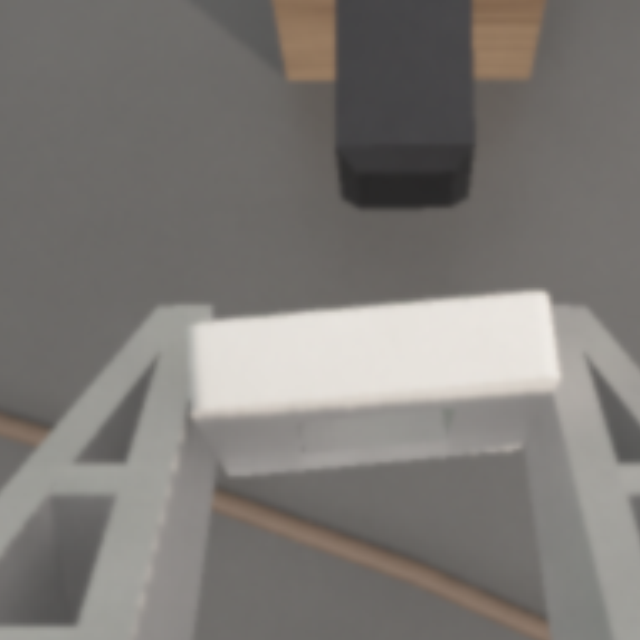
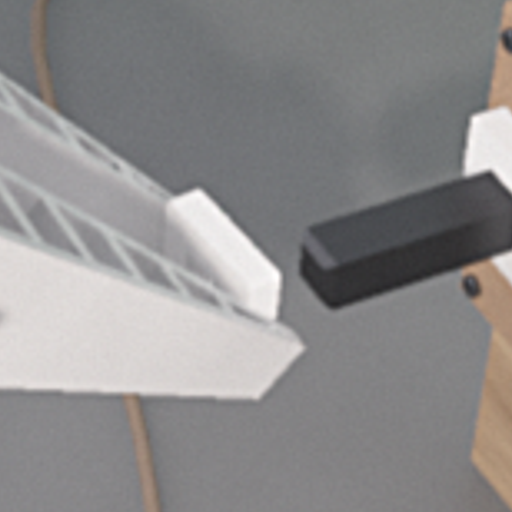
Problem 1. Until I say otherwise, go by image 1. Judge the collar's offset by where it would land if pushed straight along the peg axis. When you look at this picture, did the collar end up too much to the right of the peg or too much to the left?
left
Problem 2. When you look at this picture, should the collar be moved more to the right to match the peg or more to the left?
right
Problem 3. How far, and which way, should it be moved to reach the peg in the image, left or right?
3.4 mm right
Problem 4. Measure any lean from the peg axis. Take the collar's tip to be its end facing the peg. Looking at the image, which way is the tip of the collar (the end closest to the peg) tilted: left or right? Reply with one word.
left
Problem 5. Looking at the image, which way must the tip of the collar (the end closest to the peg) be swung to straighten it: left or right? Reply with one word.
right
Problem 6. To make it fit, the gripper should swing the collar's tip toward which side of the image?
Right
